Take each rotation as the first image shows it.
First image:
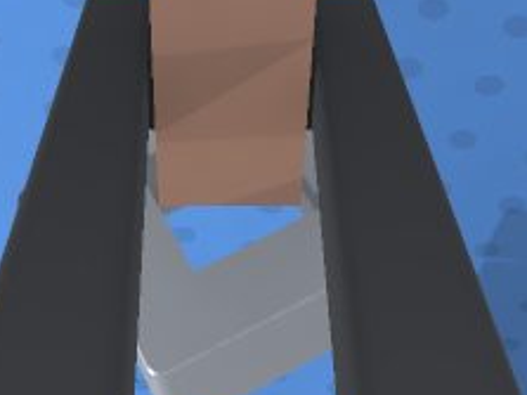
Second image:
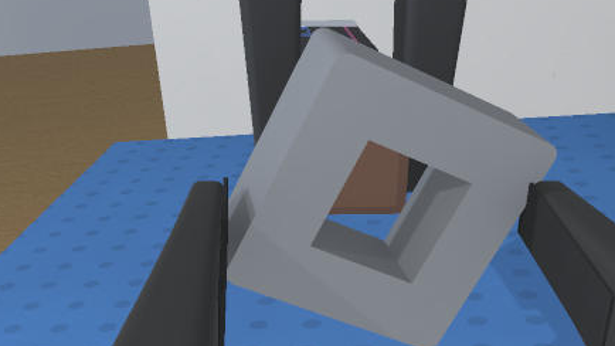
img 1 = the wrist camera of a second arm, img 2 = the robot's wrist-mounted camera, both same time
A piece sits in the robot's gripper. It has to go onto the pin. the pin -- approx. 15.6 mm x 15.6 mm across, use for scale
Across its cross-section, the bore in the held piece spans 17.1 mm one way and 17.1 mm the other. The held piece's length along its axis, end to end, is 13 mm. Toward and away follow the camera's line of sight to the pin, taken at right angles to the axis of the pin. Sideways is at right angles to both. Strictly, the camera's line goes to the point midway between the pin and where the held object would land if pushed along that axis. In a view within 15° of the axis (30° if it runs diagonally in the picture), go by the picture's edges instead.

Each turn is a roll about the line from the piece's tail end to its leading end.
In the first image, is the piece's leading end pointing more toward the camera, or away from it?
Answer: toward
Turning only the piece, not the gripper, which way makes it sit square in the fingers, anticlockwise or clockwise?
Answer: clockwise
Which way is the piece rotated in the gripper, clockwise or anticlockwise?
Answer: anticlockwise
